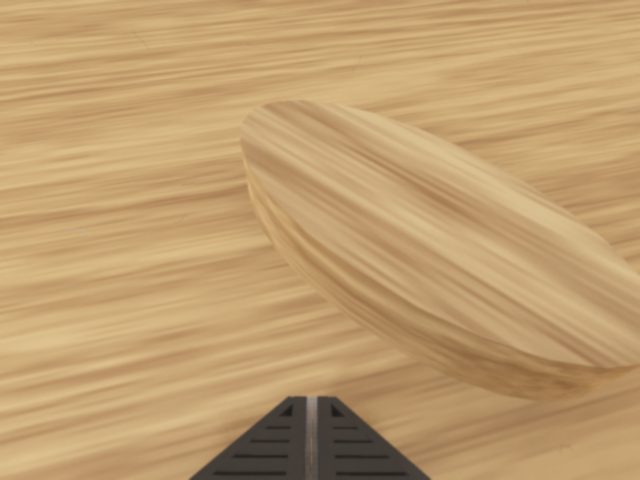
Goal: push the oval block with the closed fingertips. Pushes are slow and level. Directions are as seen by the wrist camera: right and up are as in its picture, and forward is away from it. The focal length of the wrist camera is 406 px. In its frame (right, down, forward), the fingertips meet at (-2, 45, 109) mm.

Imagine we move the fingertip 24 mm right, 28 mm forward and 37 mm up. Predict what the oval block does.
It slides along with almost no turn.
